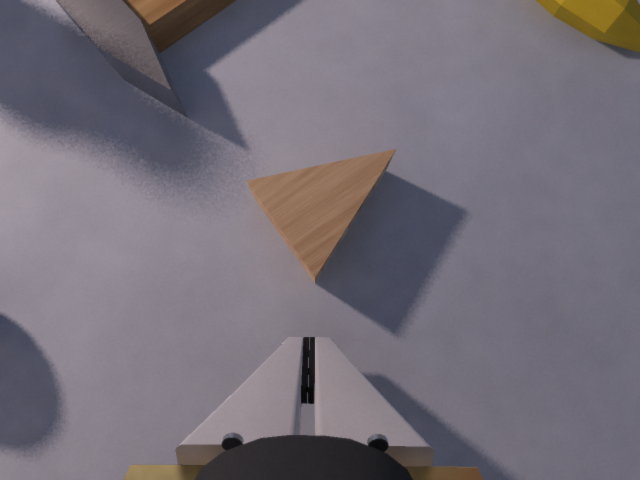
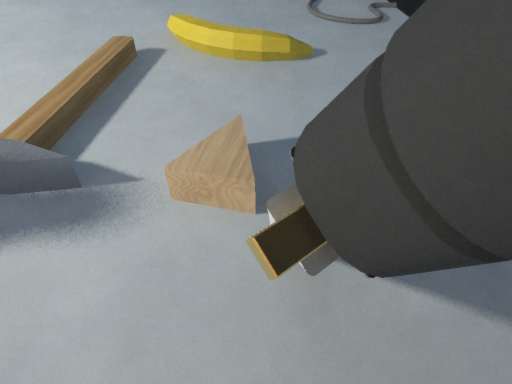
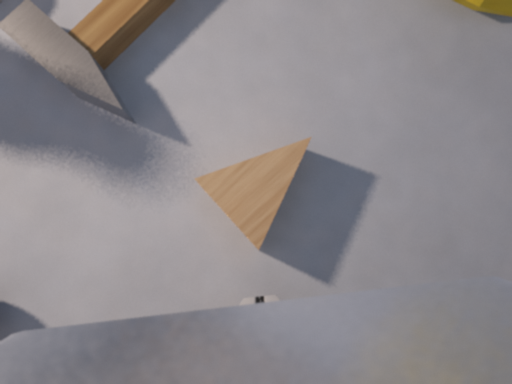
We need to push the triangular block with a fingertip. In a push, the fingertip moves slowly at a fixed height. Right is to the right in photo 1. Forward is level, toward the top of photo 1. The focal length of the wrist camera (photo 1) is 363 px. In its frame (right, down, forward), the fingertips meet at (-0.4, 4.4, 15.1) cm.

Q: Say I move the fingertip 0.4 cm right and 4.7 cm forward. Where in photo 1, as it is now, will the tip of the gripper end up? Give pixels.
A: (317, 235)

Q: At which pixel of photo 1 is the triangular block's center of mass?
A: (319, 208)

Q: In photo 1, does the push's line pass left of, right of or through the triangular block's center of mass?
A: Through it

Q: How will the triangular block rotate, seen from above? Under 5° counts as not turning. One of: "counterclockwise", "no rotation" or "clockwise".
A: no rotation

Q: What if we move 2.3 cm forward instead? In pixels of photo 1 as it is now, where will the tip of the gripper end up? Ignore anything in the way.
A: (310, 289)

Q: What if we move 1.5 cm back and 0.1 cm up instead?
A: (308, 383)

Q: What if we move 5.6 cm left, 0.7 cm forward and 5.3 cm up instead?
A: (105, 332)
